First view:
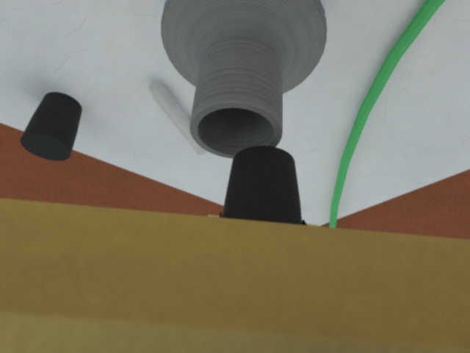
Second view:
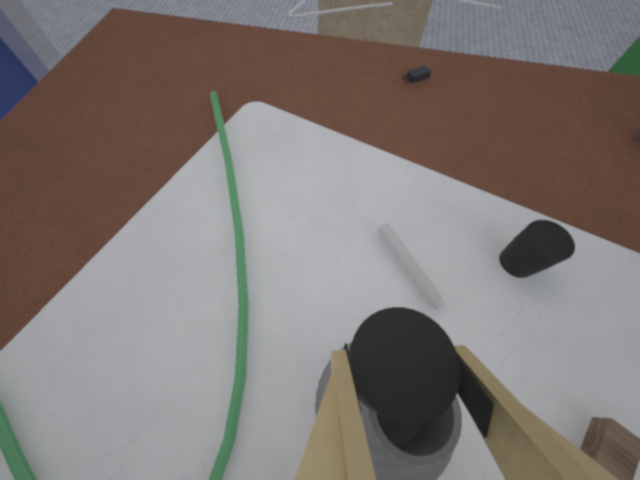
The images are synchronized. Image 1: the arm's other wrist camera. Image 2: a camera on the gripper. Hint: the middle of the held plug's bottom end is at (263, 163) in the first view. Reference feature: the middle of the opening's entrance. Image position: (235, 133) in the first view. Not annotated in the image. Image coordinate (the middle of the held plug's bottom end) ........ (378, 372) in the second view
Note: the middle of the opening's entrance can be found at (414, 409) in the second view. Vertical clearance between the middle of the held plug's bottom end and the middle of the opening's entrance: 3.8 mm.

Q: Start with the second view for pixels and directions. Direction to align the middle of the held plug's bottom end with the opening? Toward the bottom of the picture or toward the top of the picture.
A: Down
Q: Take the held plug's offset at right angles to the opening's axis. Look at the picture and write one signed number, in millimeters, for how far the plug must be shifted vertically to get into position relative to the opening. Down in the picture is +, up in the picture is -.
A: +12.2 mm
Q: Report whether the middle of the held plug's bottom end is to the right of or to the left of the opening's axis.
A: Left
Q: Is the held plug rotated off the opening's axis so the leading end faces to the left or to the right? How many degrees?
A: 0 degrees
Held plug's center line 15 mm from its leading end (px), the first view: (262, 197)
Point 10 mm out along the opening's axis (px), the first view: (234, 156)
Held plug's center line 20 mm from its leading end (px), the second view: (391, 366)
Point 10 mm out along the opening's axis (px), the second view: (423, 409)
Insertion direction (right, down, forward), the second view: [0.00, 0.47, 0.88]
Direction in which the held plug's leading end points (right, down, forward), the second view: [0.00, 0.47, 0.88]
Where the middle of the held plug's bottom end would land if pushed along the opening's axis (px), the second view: (376, 373)
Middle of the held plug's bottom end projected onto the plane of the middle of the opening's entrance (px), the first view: (263, 155)
